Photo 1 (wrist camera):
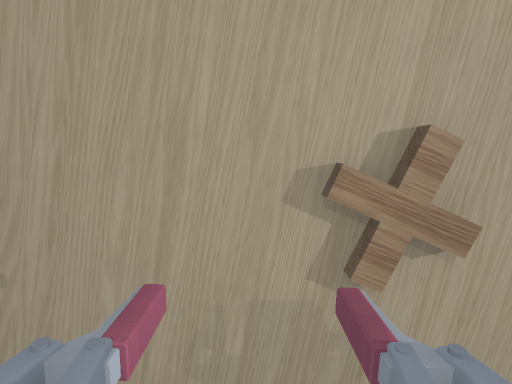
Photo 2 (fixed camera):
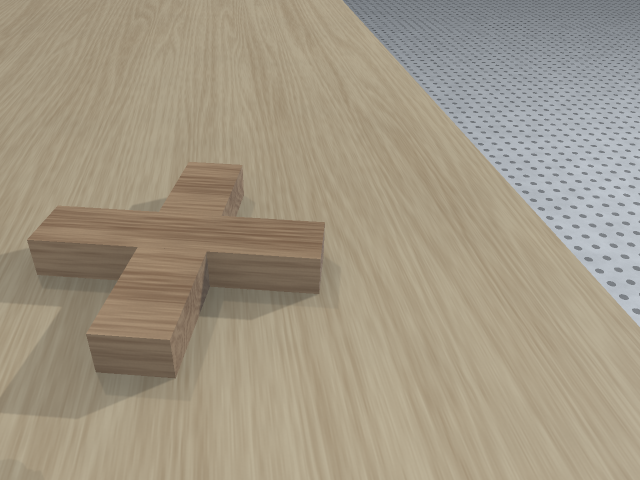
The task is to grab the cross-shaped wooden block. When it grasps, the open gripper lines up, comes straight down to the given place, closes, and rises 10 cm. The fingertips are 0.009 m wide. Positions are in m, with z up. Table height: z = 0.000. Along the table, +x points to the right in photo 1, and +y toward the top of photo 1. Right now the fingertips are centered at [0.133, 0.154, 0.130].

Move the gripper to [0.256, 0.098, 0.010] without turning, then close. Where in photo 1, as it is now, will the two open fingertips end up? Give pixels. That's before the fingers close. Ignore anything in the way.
[355, 285] and [435, 286]

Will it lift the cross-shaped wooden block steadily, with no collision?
No.

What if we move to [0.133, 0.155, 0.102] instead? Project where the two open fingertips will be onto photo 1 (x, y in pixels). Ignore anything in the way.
[183, 267] and [320, 269]

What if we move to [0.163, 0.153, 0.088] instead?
[243, 260] and [367, 262]

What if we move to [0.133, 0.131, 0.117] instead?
[177, 330] and [326, 332]

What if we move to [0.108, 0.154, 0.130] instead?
[107, 298] and [276, 301]
